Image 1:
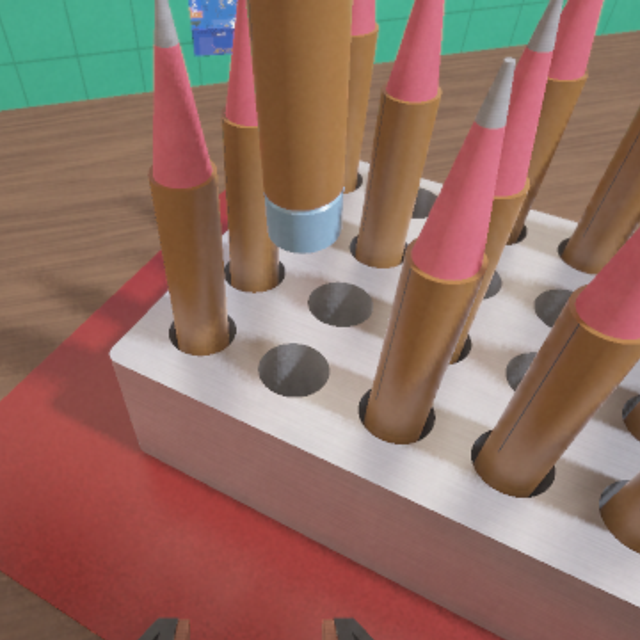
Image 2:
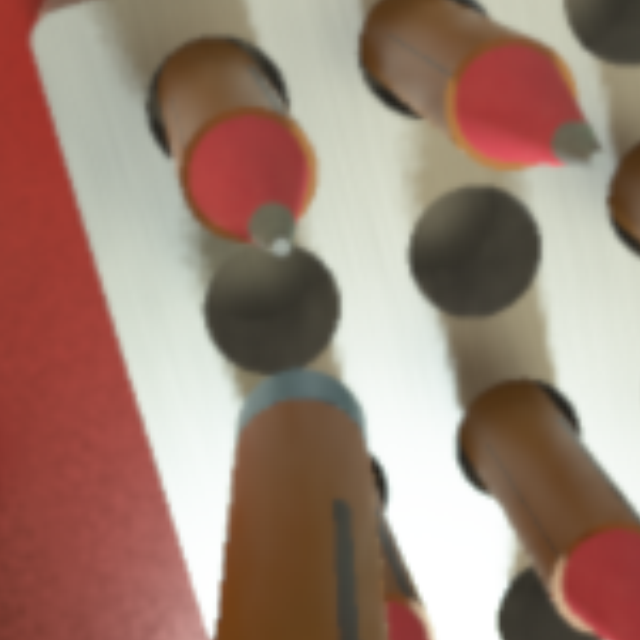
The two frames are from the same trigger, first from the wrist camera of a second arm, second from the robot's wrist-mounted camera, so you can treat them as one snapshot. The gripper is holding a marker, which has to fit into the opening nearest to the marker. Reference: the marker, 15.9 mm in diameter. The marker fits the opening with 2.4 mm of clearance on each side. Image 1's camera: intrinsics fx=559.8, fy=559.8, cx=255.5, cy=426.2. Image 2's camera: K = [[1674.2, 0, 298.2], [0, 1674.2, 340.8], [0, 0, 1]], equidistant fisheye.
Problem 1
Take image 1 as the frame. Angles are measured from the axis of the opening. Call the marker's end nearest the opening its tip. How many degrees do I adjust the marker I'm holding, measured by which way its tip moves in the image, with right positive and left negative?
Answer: -4°

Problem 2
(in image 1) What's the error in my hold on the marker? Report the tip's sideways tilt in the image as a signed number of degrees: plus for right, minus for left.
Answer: 4°

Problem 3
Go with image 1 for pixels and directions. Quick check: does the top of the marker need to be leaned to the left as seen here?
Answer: No.

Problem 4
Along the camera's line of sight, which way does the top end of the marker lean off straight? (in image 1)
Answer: Toward the camera

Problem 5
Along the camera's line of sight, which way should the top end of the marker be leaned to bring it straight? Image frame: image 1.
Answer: Away from the camera

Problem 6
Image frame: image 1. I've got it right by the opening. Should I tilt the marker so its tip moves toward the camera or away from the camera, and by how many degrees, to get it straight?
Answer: Tip toward the camera, 5°

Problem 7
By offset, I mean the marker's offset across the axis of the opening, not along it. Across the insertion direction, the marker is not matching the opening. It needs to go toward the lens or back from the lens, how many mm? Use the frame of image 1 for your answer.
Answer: Back from the lens, 2.1 mm.

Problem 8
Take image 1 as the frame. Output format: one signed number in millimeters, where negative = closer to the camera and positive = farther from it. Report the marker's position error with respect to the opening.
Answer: -2.1
